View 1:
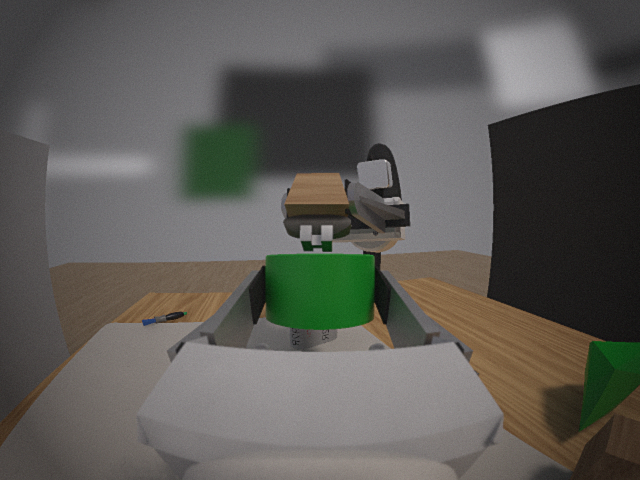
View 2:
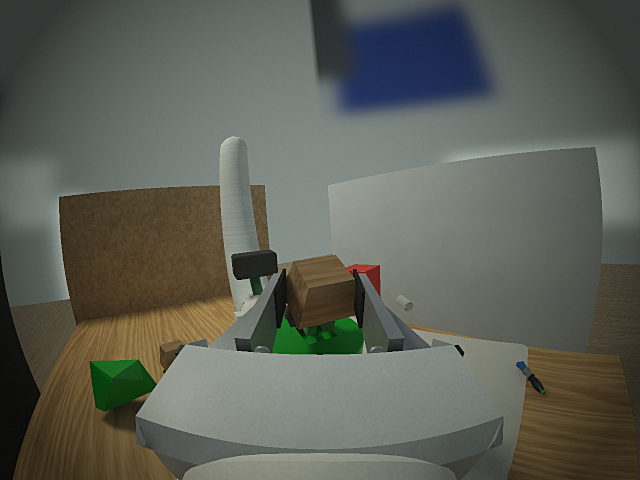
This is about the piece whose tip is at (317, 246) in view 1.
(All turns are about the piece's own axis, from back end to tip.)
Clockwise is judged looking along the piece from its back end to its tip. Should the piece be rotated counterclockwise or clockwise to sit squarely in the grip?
Clockwise
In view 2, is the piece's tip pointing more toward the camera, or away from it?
Away
